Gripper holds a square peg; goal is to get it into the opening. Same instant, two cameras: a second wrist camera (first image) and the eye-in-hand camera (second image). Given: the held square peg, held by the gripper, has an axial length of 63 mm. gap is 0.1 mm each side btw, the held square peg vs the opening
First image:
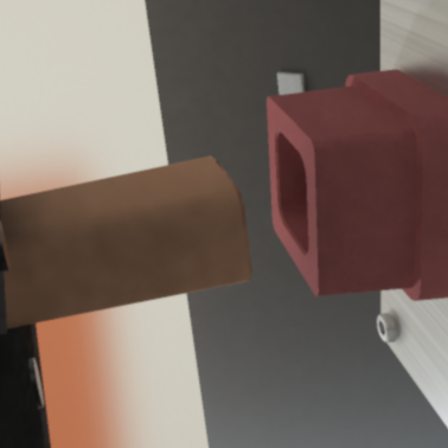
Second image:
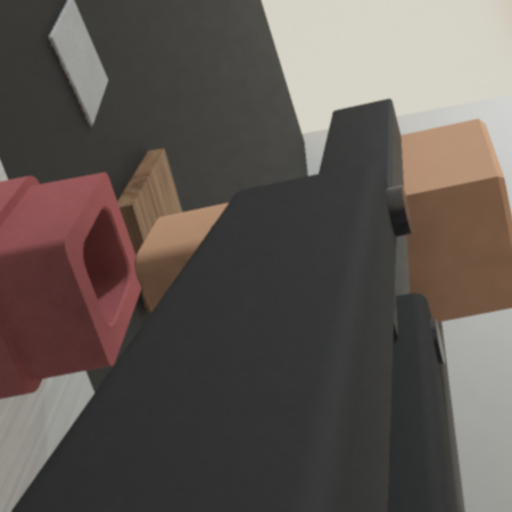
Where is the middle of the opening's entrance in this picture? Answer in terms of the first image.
(290,190)
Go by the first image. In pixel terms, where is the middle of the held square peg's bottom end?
(232,215)
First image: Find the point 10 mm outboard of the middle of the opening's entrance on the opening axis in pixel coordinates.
(231,197)
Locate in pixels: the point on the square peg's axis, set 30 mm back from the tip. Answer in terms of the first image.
(54,252)
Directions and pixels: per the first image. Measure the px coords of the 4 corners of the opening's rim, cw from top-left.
(274,126), (305,161), (308,260), (278,215)
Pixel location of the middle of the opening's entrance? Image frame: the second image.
(108,264)
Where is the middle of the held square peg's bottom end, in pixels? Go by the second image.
(160,276)
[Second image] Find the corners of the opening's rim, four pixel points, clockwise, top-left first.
(106,201), (132,275), (110,331), (80,251)
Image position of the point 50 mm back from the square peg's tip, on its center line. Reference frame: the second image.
(430,220)
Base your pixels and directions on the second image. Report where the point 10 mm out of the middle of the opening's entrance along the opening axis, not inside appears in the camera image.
(160,254)
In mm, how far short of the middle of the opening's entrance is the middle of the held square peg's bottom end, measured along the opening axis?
11.4 mm
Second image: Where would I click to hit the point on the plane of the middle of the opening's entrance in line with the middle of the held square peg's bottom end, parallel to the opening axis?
(98,287)
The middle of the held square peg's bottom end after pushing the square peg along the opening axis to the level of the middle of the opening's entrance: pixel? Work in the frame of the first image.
(304,208)
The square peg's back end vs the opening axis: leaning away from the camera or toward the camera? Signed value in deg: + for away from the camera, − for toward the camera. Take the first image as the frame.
-3
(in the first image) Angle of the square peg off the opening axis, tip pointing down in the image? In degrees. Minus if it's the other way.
-6
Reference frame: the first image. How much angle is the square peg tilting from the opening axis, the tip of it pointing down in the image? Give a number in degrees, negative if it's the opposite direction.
-6
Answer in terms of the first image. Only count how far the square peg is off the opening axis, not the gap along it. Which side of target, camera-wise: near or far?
Near.
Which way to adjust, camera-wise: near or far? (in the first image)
Far.
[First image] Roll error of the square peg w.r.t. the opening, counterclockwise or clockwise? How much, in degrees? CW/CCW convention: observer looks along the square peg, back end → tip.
clockwise, 3°
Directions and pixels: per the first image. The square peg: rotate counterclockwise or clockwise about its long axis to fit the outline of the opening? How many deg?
counterclockwise, 3°
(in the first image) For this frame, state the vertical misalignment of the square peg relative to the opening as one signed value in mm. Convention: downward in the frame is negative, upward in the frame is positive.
-3.2 mm
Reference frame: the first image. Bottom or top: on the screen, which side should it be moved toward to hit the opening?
top
